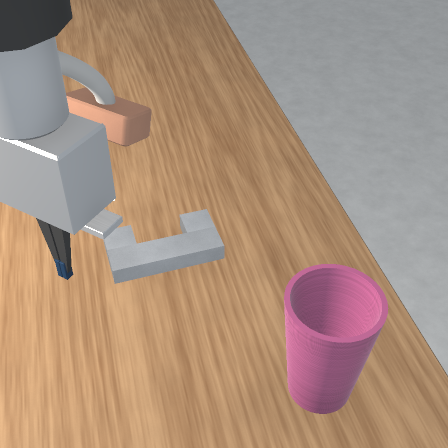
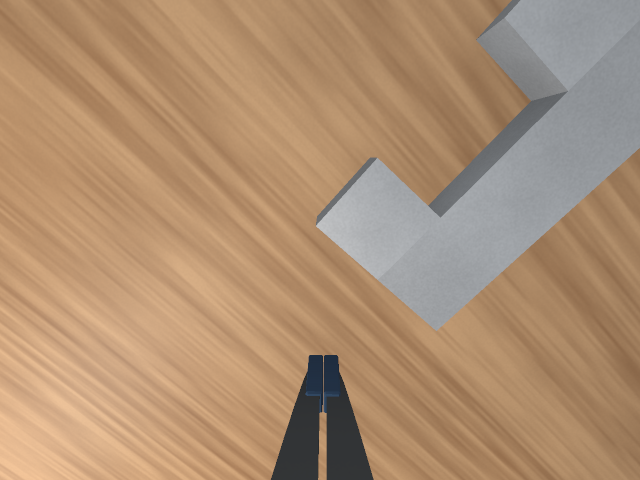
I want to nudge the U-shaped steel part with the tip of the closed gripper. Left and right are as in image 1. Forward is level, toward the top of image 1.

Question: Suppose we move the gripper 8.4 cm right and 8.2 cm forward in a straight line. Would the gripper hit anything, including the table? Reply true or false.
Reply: true
